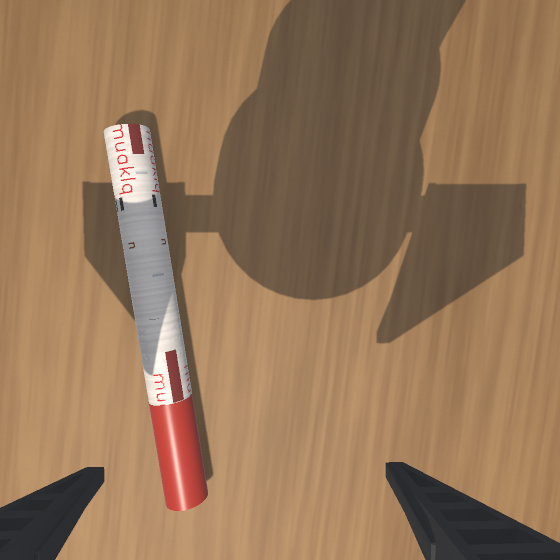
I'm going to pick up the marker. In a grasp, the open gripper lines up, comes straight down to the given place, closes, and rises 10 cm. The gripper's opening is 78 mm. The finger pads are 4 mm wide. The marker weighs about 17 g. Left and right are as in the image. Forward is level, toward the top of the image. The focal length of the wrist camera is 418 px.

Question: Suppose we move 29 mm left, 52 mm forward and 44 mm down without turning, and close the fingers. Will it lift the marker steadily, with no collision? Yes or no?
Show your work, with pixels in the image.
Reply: Open fingertips: (66, 276) and (277, 275)
Their height above the table: 8 mm
Way in: clear.
The fingers overlap it by 8 mm from their tips.
Width at the pads: 15 mm
Once gripped, the pads press on it about 5° from head-on.
Weight: about 17 g
Center of mass: (158, 320), 17 mm horizontally from the middle of where it's gripped
The pads can hold that.
Answer: Yes
